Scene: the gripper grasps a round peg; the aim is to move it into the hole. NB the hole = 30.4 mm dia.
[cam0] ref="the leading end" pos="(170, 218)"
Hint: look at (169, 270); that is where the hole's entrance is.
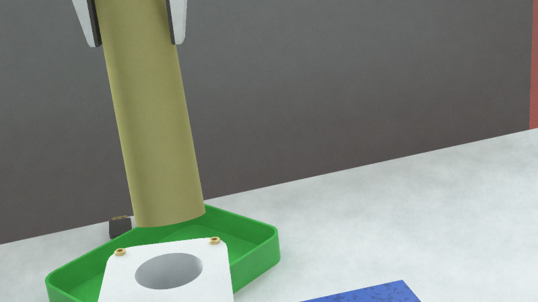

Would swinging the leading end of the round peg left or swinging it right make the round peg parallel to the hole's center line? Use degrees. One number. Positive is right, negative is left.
-1
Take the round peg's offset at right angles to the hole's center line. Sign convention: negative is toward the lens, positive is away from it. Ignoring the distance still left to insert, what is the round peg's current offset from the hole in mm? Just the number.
-1.7
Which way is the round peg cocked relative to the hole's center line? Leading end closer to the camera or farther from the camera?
Closer
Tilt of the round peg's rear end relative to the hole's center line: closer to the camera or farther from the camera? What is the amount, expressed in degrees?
Farther, 16 deg
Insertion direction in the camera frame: [0.11, 0.94, 0.33]
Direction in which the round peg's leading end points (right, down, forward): [0.17, 0.98, 0.06]
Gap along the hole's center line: 25.7 mm
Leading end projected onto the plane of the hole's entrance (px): (178, 270)
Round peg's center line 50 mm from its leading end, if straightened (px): (153, 107)
